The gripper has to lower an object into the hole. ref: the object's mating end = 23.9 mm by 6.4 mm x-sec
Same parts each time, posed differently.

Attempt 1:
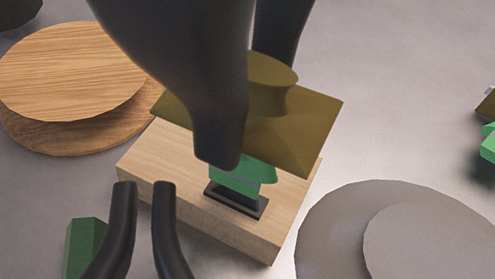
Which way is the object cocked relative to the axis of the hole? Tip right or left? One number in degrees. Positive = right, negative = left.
+2
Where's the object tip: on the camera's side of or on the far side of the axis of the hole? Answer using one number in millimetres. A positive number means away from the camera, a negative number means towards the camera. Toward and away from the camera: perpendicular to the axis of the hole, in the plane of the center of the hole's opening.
-1.8
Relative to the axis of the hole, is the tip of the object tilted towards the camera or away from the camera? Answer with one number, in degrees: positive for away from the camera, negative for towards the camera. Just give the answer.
+6
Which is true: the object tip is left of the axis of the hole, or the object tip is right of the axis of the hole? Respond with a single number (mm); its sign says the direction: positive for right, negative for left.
-1.5
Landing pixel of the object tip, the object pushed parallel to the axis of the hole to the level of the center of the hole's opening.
[232, 197]

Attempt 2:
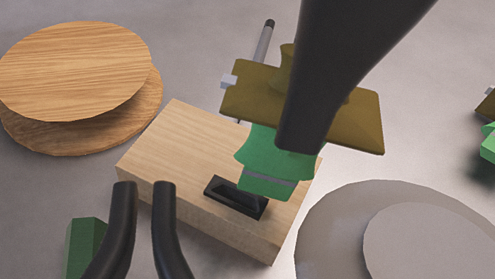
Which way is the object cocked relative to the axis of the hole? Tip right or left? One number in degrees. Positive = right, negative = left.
-5
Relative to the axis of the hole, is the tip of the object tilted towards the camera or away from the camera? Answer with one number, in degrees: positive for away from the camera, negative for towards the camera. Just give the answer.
-5
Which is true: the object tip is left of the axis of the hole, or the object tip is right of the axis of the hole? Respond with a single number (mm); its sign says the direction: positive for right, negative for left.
+11.1
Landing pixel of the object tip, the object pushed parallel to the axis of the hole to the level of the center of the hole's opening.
[260, 197]

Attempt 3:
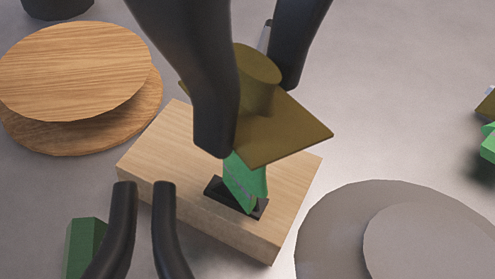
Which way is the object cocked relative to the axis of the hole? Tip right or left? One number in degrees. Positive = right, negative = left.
+4
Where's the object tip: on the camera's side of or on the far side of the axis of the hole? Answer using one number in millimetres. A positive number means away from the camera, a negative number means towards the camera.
-0.5
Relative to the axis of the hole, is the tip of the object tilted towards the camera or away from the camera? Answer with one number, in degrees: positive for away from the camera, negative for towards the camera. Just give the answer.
-5
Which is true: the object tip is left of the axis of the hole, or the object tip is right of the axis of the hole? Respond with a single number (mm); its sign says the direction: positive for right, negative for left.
+1.9
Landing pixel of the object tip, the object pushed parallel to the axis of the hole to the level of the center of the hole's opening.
[239, 196]

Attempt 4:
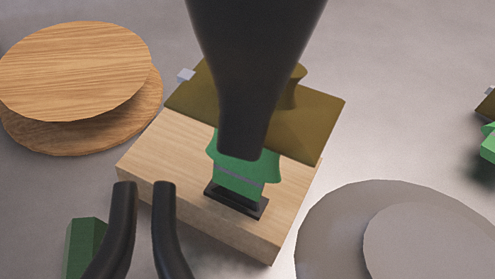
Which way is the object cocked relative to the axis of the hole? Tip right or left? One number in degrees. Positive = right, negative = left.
0
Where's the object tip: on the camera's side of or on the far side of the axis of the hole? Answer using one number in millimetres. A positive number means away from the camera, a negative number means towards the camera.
+0.1
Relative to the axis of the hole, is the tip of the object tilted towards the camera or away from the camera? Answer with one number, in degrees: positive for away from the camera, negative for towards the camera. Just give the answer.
0
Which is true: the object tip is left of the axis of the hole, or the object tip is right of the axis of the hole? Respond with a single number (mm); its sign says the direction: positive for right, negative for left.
-0.1
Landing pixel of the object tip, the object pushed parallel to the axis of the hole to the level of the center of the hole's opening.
[236, 194]

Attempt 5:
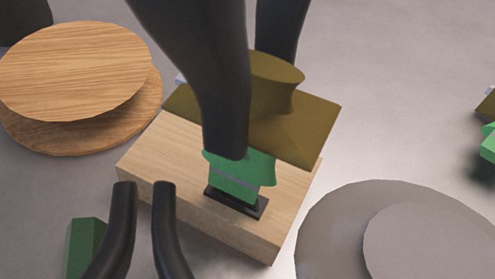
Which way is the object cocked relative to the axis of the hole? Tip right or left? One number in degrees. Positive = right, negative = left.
-1
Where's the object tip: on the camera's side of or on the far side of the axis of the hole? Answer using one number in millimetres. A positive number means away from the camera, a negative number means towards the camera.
-1.0
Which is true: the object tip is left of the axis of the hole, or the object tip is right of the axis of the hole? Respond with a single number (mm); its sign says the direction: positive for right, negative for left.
-1.9
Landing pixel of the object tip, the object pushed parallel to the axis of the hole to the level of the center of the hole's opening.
[231, 196]

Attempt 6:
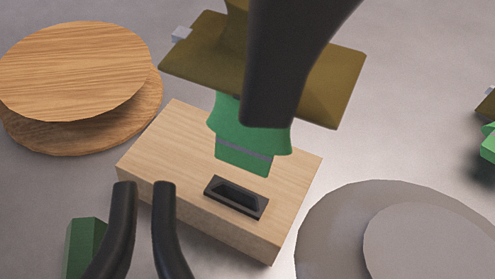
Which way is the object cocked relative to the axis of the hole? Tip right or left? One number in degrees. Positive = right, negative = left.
+1
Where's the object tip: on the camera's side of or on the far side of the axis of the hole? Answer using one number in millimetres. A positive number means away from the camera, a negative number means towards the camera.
0.0
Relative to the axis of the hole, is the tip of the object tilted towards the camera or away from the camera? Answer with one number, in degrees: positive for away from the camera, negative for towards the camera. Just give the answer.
+2
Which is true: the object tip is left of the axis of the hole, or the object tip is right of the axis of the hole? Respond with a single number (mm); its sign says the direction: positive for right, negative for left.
0.0
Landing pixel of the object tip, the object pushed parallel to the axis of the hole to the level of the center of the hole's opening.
[236, 195]

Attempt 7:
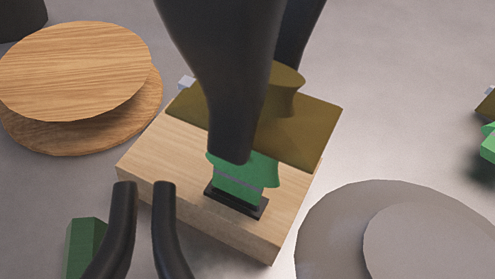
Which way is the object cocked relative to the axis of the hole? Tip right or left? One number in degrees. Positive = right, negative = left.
0
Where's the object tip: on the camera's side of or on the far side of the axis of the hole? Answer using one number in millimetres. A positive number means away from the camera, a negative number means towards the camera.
0.0
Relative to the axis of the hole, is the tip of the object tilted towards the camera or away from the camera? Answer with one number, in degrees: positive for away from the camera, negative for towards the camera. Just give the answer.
0
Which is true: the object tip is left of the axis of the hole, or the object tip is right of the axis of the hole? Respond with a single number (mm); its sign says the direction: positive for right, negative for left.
0.0
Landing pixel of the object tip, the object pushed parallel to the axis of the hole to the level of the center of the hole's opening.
[236, 195]
